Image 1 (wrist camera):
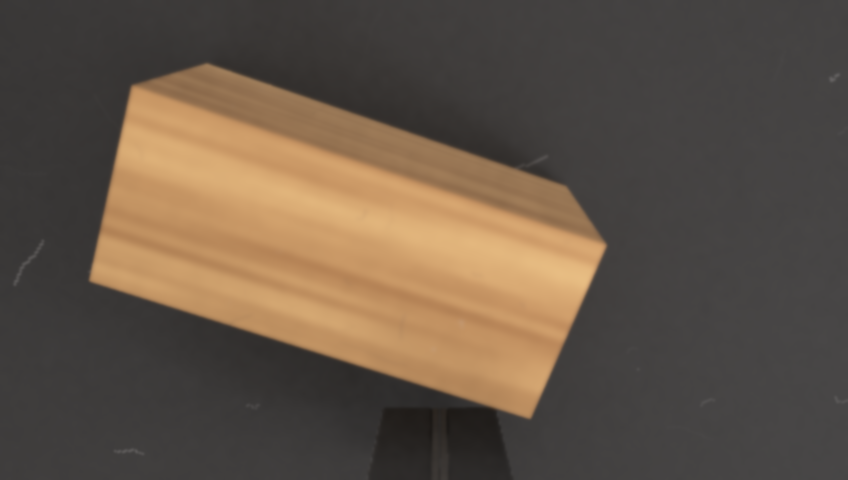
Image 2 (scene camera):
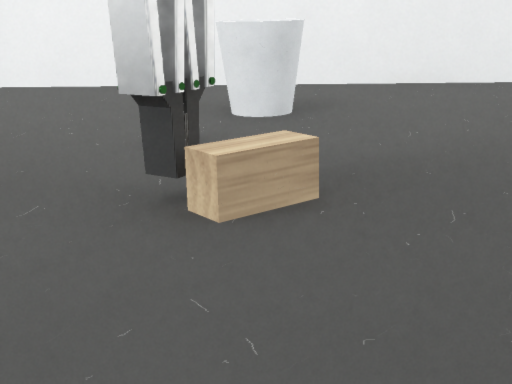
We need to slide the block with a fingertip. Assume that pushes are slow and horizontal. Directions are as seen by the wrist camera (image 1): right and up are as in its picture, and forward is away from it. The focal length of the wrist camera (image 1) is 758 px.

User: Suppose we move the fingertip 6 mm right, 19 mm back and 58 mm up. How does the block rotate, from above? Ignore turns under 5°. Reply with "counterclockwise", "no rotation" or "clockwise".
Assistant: counterclockwise
